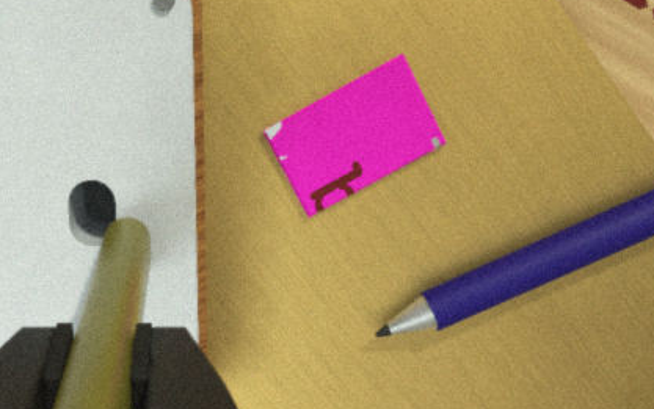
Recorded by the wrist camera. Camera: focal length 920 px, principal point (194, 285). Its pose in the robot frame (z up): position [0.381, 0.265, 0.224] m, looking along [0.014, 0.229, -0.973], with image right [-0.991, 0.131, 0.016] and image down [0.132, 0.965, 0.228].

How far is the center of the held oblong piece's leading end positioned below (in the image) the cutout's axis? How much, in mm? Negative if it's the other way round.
7

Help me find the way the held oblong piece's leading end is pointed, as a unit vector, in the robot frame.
[-0.03, -0.13, -0.99]

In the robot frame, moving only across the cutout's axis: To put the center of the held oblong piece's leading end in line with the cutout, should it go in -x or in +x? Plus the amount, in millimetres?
+x, 6 mm

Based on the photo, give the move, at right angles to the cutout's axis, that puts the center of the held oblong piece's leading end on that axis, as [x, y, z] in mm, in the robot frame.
[6.3, -7.8, 0.0]

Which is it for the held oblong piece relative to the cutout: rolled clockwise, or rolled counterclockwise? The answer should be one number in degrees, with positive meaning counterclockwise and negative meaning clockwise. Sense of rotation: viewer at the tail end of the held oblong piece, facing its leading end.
-1

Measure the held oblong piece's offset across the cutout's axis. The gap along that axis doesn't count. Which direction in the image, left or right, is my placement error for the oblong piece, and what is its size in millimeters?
Right, 7 mm

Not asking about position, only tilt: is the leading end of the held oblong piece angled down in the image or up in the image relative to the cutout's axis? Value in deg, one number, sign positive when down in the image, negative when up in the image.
-7

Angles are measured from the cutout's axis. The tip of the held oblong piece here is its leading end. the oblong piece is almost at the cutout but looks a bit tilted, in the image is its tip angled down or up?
its tip is angled up.
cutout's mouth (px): (92, 213)
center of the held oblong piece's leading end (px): (127, 249)
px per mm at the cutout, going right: 4.9
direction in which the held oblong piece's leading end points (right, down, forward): [0.00, -0.35, 0.94]
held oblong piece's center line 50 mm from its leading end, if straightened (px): (109, 312)
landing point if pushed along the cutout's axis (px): (128, 246)
